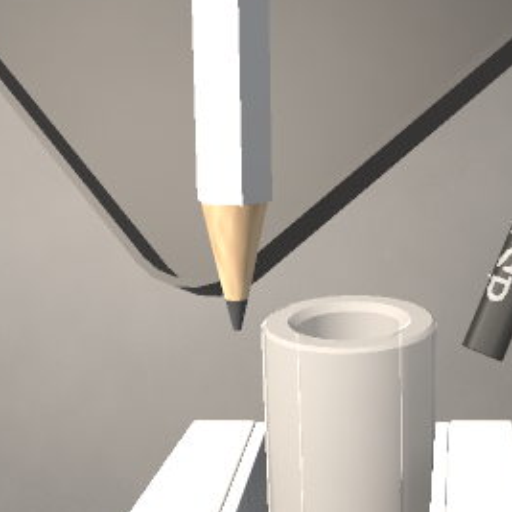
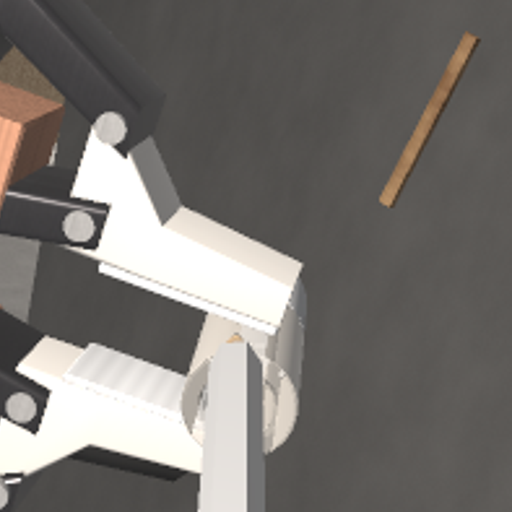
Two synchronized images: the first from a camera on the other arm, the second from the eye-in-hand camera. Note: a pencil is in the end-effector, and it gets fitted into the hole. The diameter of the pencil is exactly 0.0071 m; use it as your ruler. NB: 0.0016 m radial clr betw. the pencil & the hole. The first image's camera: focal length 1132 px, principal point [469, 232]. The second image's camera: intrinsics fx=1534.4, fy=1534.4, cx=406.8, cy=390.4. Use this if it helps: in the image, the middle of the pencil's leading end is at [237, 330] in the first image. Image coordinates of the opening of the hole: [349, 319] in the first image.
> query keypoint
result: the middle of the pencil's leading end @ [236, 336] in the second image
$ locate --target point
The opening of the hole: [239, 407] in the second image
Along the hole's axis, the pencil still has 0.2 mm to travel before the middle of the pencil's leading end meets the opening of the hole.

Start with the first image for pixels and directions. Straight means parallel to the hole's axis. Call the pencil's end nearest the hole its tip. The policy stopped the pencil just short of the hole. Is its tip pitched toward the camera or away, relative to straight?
Its tip is pitched toward the camera.
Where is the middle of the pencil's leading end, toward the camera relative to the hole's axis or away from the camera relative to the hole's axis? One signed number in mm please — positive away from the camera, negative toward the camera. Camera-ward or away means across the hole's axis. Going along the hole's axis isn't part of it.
-2.2
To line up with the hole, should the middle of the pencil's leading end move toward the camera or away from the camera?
away
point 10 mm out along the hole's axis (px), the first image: [347, 218]
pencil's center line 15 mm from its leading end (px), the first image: [233, 169]
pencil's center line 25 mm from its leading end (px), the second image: [234, 396]
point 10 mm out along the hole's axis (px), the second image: [234, 430]
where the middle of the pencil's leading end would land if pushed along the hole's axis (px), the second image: [236, 335]
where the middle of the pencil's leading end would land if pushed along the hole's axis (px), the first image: [237, 331]
